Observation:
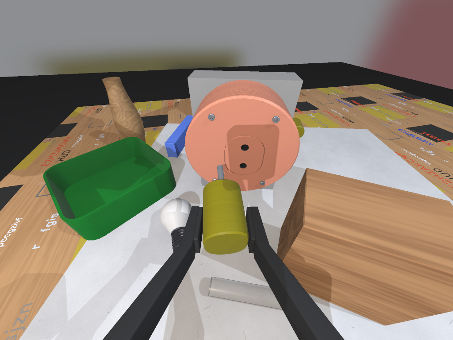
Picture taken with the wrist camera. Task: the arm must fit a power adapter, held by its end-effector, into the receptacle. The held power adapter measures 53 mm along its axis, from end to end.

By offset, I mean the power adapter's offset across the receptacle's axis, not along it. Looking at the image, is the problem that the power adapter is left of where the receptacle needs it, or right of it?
It's left of it.

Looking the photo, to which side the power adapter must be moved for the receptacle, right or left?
Right

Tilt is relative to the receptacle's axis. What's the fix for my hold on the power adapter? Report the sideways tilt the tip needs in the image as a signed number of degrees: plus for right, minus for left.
9°

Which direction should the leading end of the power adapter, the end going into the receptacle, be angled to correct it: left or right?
right

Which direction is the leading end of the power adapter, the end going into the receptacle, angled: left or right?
left

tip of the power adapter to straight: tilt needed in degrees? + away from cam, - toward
+5°

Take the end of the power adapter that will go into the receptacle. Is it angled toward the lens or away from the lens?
Toward the lens

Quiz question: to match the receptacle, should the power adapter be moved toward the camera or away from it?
Toward it

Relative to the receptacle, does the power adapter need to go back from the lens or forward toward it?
Forward toward the lens, 6 mm.

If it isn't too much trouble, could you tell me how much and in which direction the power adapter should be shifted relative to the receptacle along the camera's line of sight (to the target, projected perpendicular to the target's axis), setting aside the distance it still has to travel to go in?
6 mm toward the camera
